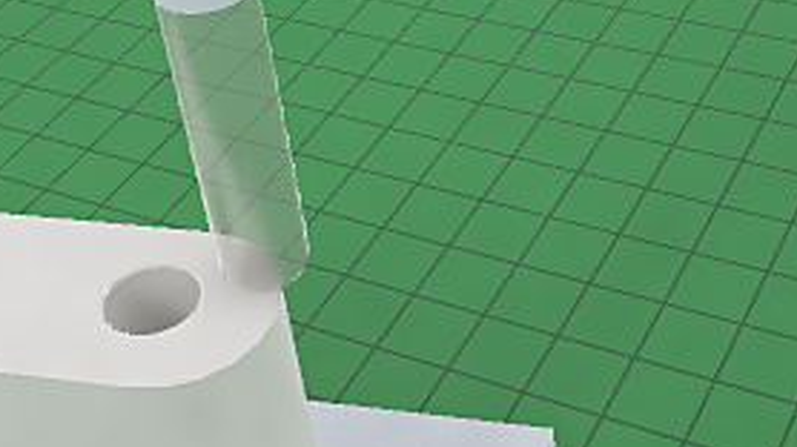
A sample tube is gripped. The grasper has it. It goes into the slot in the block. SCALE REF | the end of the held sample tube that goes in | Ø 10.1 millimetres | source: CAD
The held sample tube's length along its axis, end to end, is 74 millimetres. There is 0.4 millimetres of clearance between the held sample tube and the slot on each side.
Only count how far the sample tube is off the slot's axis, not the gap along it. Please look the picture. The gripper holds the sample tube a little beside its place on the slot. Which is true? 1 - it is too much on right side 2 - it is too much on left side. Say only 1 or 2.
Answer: 1
